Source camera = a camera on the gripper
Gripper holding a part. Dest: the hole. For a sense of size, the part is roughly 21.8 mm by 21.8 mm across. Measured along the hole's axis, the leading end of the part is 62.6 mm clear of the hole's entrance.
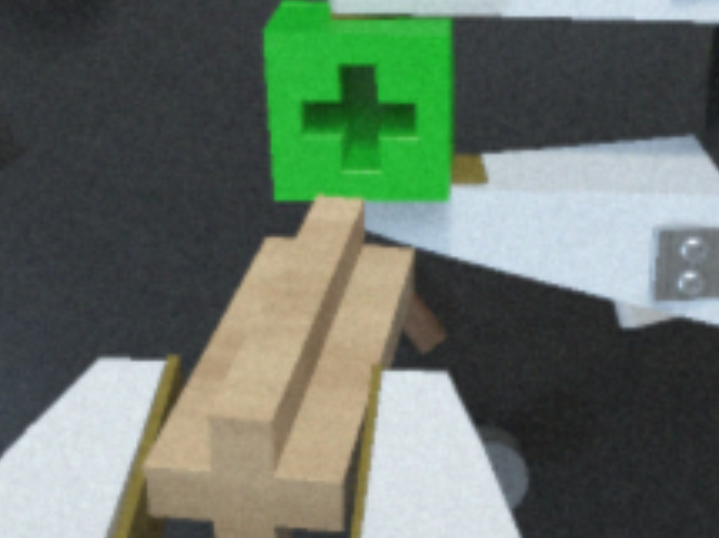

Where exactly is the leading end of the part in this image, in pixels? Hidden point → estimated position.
(340, 263)
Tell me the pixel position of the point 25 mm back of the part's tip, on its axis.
(302, 355)
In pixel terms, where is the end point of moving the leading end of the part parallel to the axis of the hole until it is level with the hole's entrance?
(380, 115)
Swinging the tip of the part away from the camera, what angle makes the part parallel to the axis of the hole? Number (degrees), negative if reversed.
+3
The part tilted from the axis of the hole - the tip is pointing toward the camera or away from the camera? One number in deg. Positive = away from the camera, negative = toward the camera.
-3
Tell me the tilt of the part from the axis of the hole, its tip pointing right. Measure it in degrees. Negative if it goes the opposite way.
+4
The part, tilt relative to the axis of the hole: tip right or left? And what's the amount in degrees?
Right, 4°
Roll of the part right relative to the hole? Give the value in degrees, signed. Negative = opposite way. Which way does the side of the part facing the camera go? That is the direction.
+3
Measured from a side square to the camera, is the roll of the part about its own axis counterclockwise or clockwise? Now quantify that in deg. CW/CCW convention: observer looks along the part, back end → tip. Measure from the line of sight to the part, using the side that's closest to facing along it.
Counterclockwise, 19°
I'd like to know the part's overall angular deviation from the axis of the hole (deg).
5°
